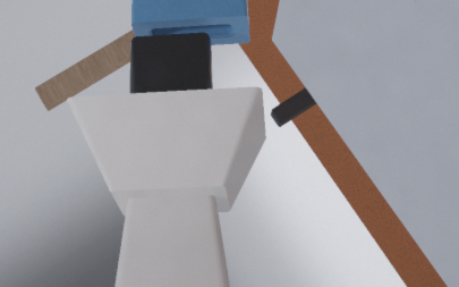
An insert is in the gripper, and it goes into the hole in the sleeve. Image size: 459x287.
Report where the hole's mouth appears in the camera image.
(191, 33)
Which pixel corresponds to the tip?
(170, 39)
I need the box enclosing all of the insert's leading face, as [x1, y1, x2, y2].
[132, 32, 209, 46]
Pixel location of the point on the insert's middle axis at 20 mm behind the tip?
(172, 172)
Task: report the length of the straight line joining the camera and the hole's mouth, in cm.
13.2 cm
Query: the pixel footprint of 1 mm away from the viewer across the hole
3.1
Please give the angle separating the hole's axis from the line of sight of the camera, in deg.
62.6
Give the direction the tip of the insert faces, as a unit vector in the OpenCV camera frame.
[-0.01, -0.84, 0.55]
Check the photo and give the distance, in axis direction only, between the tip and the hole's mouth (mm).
1.8
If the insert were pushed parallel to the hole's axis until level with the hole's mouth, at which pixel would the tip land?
(170, 28)
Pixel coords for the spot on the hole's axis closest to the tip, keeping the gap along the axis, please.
(191, 43)
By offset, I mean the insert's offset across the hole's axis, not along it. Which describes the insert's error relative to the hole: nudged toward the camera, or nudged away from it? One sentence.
It's nudged toward the camera.
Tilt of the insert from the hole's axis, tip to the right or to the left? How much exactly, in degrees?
0.1° left
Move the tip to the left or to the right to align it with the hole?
Right
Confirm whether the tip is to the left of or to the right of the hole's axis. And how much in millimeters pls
3.1 mm left
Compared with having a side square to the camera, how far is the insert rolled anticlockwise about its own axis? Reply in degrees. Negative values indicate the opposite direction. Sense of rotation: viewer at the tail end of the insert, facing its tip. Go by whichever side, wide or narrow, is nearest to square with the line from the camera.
6.6
